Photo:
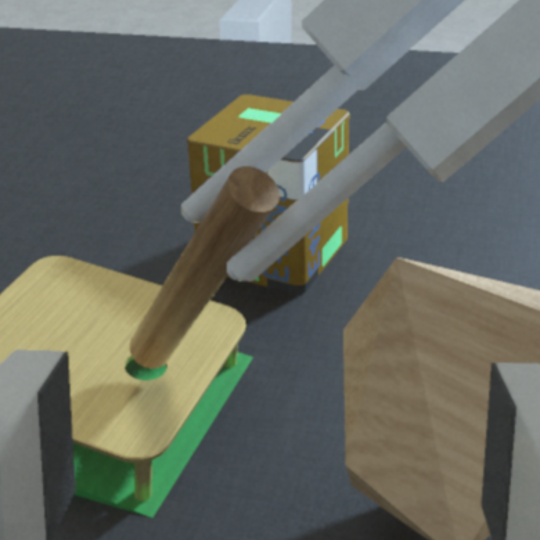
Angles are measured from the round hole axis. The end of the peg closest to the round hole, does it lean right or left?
It leans left.
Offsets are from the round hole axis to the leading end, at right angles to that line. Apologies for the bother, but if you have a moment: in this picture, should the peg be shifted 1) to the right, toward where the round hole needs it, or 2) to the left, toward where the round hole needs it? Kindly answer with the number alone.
2
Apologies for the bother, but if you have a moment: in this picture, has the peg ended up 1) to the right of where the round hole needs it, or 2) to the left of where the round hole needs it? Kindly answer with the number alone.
1
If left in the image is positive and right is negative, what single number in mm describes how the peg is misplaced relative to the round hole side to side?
-1.2 mm
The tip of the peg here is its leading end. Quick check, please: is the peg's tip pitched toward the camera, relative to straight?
No
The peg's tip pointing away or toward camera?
away
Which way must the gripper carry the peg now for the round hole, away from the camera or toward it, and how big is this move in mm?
Away from the camera, 1.4 mm.
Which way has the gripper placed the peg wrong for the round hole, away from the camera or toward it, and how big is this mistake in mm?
Toward the camera, 1.4 mm.
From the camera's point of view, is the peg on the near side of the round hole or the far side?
The near side.
